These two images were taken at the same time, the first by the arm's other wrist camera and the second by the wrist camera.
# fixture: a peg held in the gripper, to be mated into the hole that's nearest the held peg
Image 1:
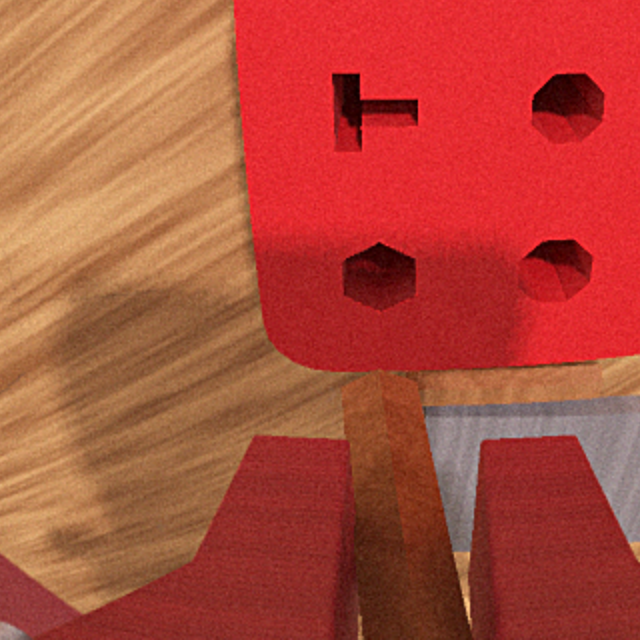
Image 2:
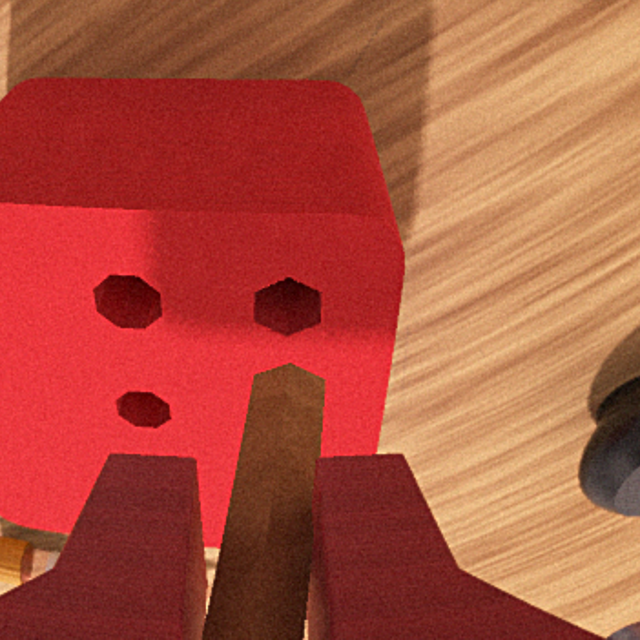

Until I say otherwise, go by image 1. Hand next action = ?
Swing the peg's back end 5° left, pivoting on its tip. Shift the peg 2.9 mm to the near side. Then slide it straight in.

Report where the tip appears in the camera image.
[379, 399]

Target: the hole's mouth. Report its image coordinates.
[380, 278]

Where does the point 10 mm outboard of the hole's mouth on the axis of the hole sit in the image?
[379, 332]

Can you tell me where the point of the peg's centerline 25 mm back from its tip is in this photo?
[412, 623]

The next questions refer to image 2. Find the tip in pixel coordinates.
[289, 389]

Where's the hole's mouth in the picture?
[288, 308]

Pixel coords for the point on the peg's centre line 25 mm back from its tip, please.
[257, 616]

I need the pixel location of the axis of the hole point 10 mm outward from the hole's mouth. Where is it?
[287, 364]

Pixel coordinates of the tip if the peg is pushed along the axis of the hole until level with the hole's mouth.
[289, 289]

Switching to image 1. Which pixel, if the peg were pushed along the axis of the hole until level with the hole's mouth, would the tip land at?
[379, 300]

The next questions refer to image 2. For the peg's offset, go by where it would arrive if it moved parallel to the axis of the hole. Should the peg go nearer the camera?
No

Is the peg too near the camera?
Yes
